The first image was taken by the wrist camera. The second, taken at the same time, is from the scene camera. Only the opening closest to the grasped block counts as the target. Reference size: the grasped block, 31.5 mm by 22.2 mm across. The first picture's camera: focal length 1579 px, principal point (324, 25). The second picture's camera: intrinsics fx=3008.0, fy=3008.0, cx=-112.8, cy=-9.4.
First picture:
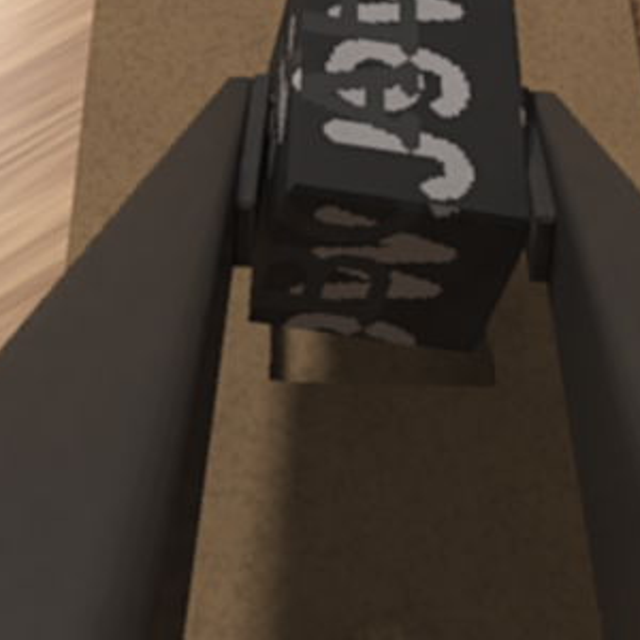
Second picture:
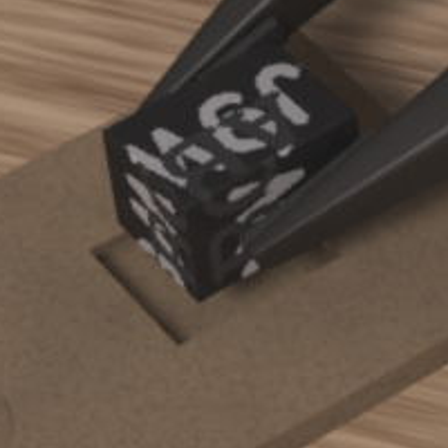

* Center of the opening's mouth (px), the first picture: (378, 246)
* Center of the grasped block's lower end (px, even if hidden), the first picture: (361, 212)
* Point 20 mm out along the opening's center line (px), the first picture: (398, 141)
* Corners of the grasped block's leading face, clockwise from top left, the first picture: (268, 88), (455, 118), (465, 351), (252, 321)
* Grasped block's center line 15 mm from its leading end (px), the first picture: (395, 117)
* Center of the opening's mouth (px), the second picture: (215, 252)
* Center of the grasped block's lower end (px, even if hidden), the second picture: (241, 216)
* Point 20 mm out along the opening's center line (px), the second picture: (223, 167)
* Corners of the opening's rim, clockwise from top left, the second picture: (88, 250), (251, 164), (343, 255), (178, 346)
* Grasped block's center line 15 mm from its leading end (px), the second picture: (231, 148)
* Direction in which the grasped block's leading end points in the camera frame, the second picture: [0.17, 0.74, 0.65]
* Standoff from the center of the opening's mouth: 10.0 mm
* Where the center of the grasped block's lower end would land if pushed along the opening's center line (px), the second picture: (237, 258)
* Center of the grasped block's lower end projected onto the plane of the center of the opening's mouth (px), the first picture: (352, 261)
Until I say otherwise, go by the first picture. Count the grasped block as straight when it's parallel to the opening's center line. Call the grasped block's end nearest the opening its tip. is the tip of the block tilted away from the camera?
no
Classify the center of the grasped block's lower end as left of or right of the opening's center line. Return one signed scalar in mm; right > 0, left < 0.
-2.4
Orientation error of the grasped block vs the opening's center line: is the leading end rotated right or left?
Left
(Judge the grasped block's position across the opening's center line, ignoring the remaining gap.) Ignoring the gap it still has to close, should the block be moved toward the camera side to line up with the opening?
No
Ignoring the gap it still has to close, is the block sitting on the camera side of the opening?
Yes
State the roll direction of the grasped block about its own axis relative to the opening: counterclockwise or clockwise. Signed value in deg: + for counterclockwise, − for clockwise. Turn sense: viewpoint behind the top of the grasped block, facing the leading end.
-3
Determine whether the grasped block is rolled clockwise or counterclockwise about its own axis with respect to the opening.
Clockwise
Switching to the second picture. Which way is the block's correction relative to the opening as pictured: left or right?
Left
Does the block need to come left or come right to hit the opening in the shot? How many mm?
Left, 3.4 mm
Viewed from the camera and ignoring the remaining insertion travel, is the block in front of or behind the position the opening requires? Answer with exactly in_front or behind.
in_front
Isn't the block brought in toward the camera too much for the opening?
Yes
